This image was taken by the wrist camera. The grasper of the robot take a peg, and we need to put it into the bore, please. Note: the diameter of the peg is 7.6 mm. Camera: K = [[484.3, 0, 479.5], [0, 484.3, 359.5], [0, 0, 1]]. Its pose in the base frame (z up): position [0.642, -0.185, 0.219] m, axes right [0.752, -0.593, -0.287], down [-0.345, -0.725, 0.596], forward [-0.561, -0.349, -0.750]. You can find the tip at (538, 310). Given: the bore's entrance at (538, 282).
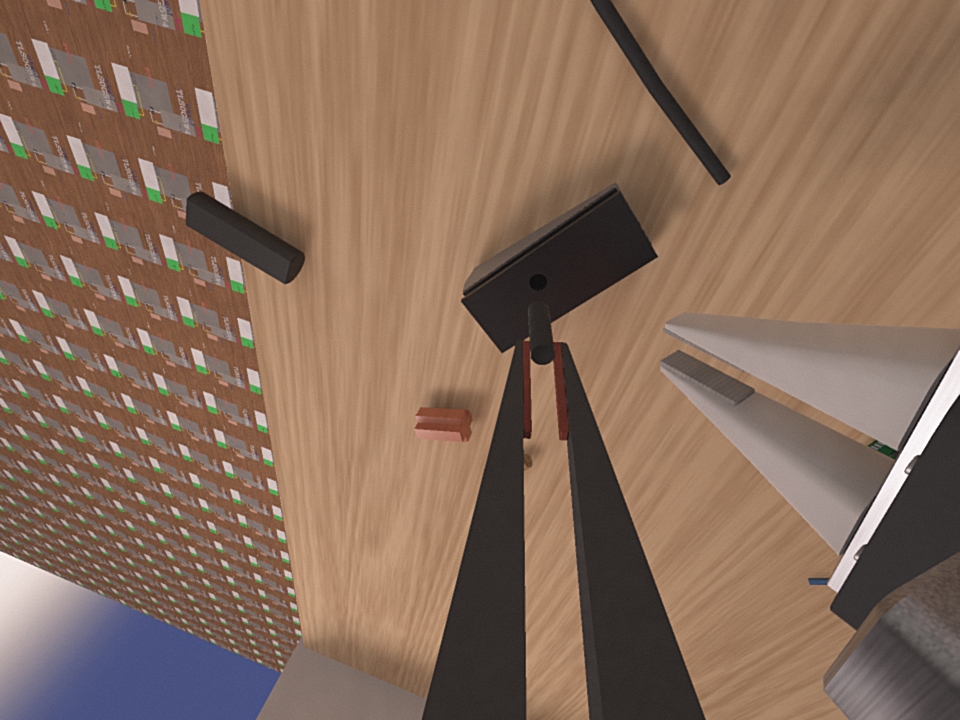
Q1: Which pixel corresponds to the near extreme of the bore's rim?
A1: (537, 273)
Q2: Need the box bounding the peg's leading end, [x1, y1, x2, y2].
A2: [528, 300, 549, 319]
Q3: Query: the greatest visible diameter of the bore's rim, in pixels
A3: 18 px
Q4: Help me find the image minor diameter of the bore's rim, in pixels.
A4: 17 px
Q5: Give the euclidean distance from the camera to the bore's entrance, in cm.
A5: 21.7 cm
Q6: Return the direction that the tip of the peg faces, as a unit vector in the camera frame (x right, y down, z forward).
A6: [0.06, -0.56, 0.83]
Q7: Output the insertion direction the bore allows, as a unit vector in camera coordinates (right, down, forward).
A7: [0.06, -0.47, 0.88]
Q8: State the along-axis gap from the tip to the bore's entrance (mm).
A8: 40.6 mm
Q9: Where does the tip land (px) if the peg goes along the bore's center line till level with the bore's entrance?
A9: (534, 274)
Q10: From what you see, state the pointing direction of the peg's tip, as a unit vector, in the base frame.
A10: [-0.23, 0.08, -0.97]
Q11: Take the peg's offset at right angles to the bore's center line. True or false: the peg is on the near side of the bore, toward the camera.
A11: True
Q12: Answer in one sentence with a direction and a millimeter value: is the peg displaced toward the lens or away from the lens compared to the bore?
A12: It is displaced 3.7 mm toward the lens.
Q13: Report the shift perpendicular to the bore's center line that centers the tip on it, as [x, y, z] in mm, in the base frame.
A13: [-0.5, -3.9, 0.1]
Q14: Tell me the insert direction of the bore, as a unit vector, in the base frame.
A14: [-0.29, 0.00, -0.96]
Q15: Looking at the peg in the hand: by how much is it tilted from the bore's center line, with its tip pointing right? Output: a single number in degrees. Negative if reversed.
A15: +1
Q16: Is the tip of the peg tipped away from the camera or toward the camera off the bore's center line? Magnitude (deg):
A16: toward, 6°
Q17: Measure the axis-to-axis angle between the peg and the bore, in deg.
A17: 6°
